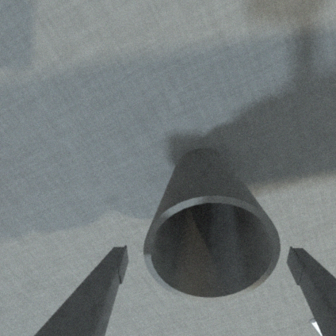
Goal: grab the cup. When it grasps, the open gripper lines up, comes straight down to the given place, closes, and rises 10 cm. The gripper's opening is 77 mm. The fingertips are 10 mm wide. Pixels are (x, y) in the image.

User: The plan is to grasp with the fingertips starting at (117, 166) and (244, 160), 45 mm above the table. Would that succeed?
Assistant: No
